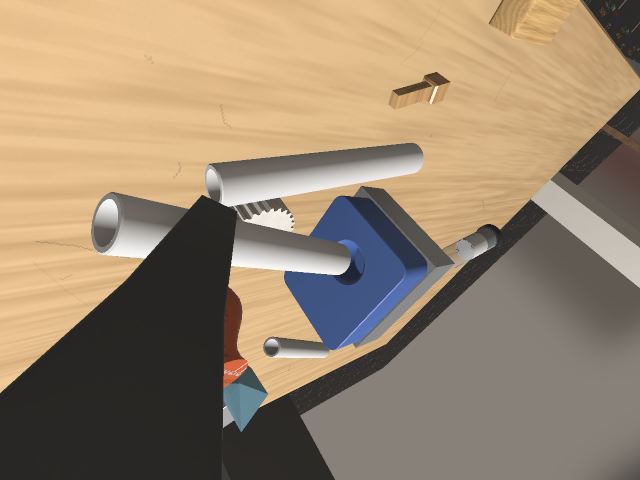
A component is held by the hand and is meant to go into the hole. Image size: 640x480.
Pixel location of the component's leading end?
(336, 258)
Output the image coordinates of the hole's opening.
(346, 262)
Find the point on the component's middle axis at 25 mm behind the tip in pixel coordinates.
(312, 255)
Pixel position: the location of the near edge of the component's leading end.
(350, 257)
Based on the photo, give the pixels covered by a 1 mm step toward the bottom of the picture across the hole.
1.6
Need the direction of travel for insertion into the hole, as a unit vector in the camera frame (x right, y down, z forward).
[0.68, -0.03, 0.73]
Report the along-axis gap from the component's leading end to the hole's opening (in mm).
5
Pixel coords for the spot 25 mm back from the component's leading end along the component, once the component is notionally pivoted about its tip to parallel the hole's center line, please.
(307, 262)
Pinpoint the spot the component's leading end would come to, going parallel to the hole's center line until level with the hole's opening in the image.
(342, 258)
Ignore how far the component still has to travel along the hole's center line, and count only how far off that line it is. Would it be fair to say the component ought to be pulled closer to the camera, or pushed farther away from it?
pulled
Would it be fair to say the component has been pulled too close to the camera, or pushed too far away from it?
pushed
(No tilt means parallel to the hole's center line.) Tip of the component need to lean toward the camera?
Yes
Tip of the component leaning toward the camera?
No
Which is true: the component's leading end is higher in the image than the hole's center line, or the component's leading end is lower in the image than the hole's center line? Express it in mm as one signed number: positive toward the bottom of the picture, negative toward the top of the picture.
-3
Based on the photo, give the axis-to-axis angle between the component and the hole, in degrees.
11.9
